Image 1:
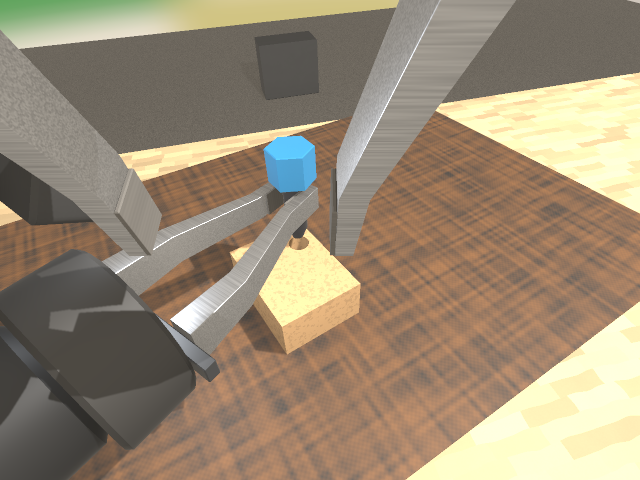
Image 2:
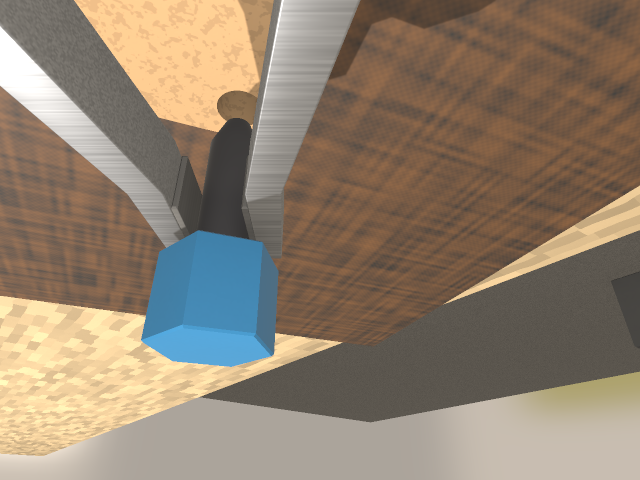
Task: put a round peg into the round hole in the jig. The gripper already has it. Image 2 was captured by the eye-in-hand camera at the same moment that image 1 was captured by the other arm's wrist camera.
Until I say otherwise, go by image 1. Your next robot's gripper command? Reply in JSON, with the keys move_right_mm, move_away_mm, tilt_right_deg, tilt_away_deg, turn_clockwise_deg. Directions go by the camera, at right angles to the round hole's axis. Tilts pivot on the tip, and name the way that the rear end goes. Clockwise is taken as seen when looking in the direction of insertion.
{"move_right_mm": 0.0, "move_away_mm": 0.0, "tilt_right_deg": 0, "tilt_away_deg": 0, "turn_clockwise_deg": 0}
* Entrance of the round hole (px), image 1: (298, 243)
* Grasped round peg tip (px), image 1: (298, 234)
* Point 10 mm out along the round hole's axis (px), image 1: (297, 231)
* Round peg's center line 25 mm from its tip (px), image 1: (295, 204)
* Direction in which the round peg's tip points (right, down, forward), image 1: [0.04, 0.73, 0.68]
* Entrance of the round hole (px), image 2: (240, 109)
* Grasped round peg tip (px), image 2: (238, 127)
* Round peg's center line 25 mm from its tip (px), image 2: (229, 198)
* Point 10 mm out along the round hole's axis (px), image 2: (237, 134)
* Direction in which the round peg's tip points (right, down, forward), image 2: [0.00, -0.86, 0.51]
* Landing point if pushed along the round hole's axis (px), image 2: (240, 109)
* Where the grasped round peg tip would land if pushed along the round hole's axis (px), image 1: (298, 242)

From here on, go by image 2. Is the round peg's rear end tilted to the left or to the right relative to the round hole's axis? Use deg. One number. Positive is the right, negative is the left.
0
